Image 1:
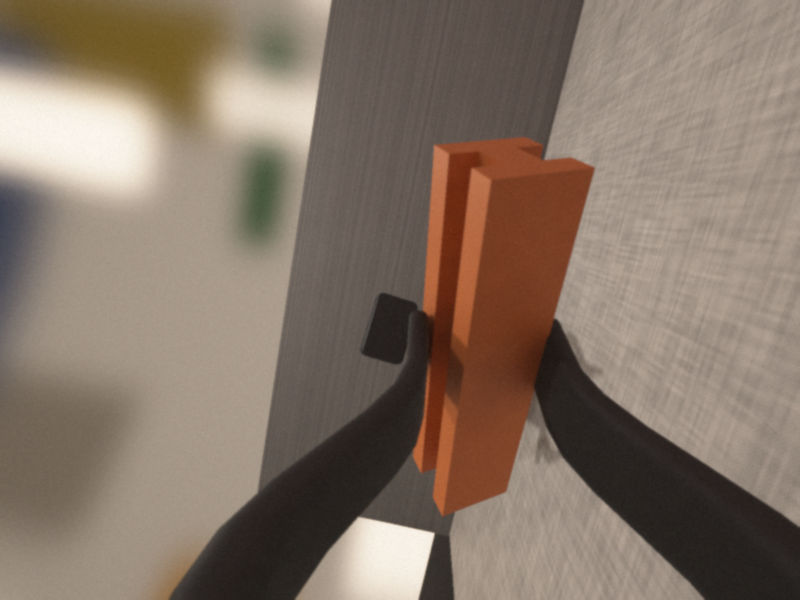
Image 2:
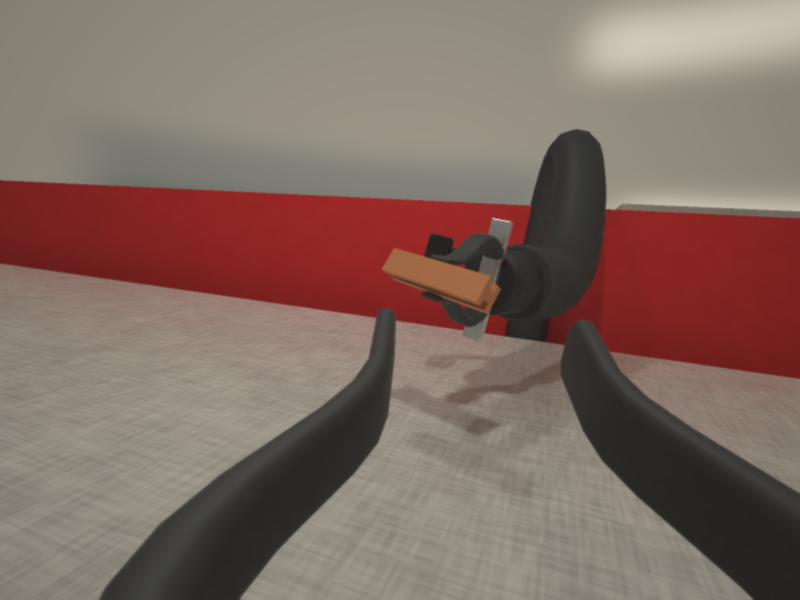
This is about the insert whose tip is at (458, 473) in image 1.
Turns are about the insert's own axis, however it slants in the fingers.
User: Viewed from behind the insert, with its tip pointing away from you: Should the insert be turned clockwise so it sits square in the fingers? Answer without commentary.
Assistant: yes
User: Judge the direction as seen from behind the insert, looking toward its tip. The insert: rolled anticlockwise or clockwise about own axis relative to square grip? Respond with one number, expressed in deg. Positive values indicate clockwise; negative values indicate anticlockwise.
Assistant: -25
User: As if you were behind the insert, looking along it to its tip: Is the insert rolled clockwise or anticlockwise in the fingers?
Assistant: anticlockwise
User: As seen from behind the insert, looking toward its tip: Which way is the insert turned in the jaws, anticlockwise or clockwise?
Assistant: anticlockwise
